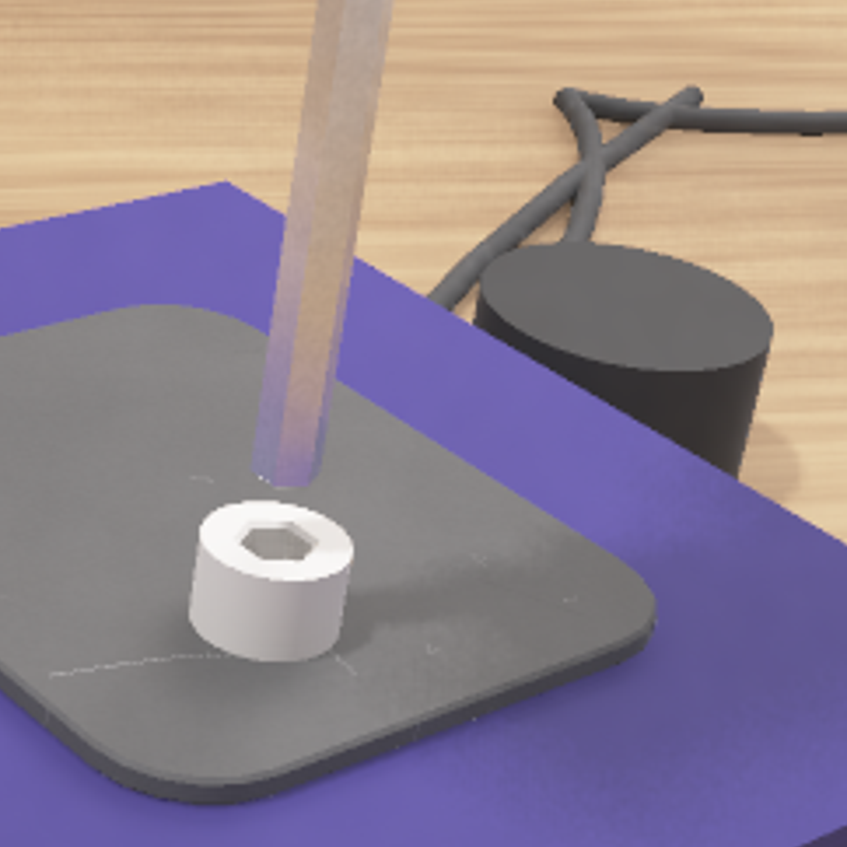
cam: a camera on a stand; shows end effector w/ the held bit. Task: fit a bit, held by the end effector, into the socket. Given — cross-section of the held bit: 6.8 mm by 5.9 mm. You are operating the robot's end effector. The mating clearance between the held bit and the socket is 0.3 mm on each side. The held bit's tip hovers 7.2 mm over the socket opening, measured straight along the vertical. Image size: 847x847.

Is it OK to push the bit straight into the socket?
Yes. It's lined up and straight, so guide it straight in.

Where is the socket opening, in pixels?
(276, 540)

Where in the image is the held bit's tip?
(284, 474)

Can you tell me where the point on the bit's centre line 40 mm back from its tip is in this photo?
(344, 76)

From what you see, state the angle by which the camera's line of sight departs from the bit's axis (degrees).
62°

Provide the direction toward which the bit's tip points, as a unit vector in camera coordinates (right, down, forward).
[-0.10, 0.86, 0.50]

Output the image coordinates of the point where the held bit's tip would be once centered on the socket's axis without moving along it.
(286, 474)

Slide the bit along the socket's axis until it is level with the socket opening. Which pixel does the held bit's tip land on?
(274, 540)
